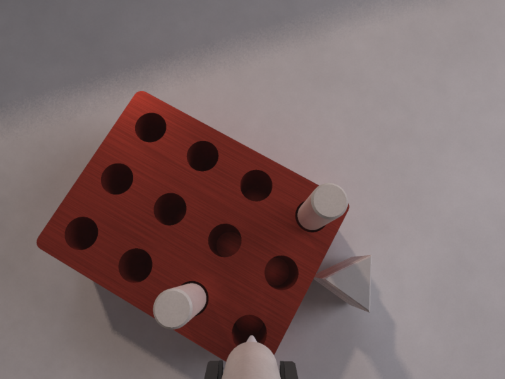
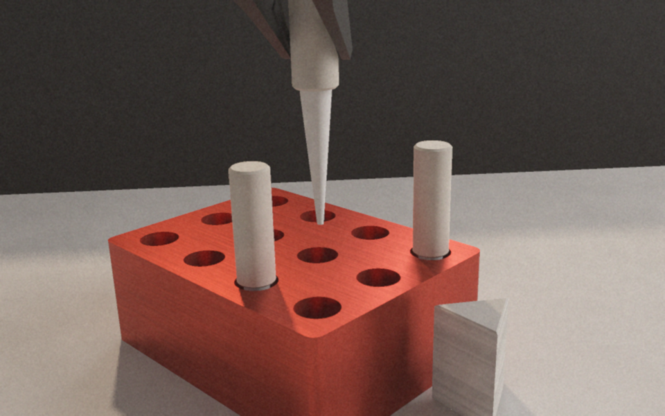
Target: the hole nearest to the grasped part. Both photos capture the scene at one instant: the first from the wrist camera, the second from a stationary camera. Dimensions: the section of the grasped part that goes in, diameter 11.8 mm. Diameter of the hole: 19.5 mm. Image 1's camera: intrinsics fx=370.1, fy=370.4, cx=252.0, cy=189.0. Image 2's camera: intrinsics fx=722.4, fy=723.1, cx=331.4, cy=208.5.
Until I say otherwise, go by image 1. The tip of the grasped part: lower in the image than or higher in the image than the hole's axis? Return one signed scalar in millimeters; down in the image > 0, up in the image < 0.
-4
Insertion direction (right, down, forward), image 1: [0.00, 0.20, 0.98]
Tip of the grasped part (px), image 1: [251, 338]
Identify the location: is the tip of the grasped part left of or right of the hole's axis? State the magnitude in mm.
1 mm right
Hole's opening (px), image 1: [249, 333]
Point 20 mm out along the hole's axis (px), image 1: [249, 340]
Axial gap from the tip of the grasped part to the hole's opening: 35 mm
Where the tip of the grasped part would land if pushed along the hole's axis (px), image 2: [322, 303]
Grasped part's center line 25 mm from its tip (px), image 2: [318, 161]
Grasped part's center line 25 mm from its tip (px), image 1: [251, 349]
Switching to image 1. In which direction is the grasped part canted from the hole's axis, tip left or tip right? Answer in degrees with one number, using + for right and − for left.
0
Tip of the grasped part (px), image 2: [320, 223]
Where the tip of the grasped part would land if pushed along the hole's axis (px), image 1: [251, 326]
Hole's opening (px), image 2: [317, 307]
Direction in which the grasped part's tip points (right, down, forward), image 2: [0.03, 0.94, 0.34]
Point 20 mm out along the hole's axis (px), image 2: [315, 261]
